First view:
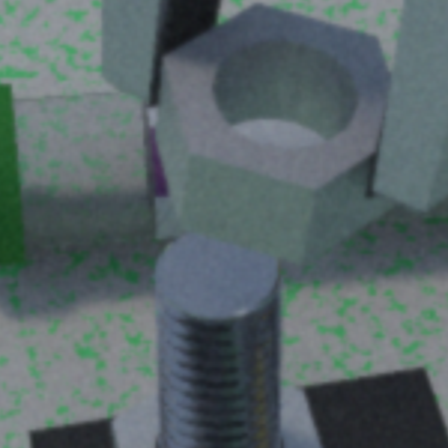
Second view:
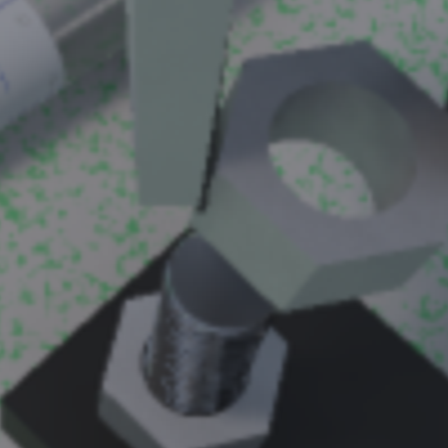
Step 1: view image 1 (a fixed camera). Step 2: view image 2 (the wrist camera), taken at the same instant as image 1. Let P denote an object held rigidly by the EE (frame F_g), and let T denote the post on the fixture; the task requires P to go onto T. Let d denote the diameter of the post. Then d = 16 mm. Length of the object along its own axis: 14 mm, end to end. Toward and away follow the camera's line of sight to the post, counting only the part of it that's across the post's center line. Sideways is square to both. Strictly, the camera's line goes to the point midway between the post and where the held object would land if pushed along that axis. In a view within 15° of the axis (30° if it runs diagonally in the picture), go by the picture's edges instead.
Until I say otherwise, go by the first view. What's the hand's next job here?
Tilt the object's top 5° left and 4° away from the camera, pivoting on its lower end. Shift the object 6.5 mm left and 2.5 mm away from the camera. Then guide it straight on.
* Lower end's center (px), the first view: (273, 171)
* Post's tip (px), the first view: (218, 269)
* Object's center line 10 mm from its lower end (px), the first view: (282, 114)
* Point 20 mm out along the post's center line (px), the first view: (218, 152)
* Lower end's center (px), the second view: (305, 202)
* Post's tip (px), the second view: (225, 277)
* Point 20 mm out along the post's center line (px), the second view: (248, 209)
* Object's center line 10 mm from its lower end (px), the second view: (332, 163)
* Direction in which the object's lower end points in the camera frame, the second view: [-0.11, 0.40, 0.91]
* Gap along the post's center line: 19.3 mm
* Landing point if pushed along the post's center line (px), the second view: (277, 269)
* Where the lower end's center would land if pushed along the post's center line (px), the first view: (272, 284)
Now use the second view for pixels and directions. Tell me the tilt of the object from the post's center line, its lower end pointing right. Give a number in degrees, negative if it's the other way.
-6
